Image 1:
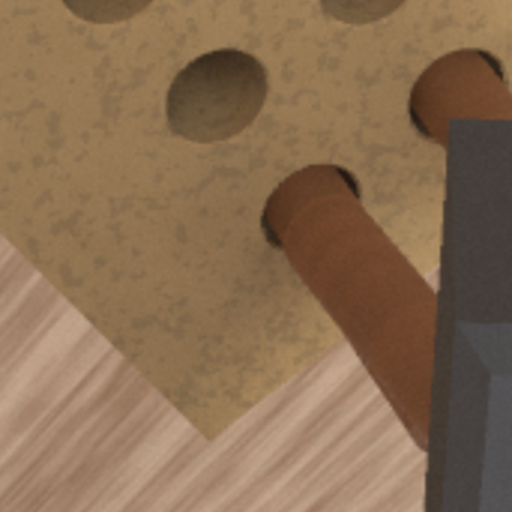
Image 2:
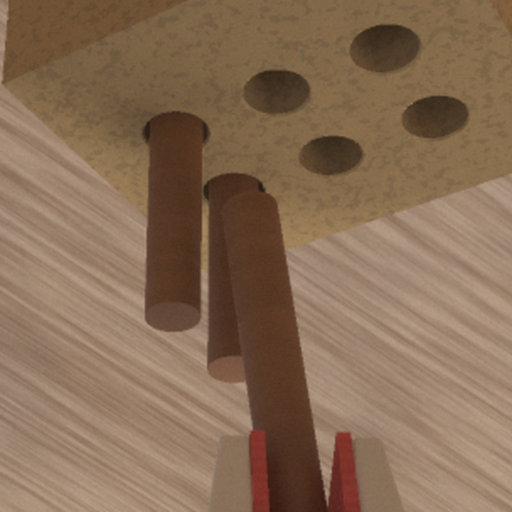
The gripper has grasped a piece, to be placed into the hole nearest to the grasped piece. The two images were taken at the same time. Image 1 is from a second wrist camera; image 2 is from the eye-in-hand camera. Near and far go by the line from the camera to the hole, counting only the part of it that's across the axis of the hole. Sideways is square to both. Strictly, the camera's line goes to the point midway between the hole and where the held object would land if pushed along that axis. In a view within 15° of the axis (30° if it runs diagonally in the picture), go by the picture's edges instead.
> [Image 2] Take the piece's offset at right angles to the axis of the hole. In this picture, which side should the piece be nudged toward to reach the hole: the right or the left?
It should be nudged toward the right.
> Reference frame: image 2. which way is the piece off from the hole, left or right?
left
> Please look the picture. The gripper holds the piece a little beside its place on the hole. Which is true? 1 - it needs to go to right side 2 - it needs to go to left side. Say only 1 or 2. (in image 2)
1
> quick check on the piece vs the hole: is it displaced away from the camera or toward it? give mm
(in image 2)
away from the camera, 2.0 mm
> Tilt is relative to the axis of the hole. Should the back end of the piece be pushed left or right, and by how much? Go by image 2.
Left, 7°
